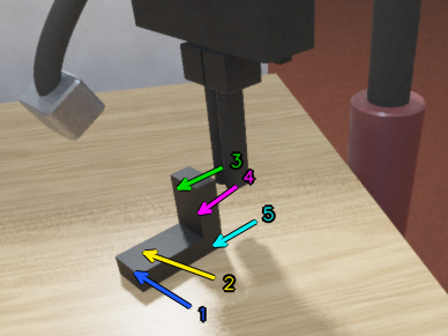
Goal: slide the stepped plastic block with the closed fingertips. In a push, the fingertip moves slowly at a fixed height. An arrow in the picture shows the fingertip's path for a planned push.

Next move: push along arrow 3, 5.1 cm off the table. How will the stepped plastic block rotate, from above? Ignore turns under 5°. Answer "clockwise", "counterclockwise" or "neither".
counterclockwise
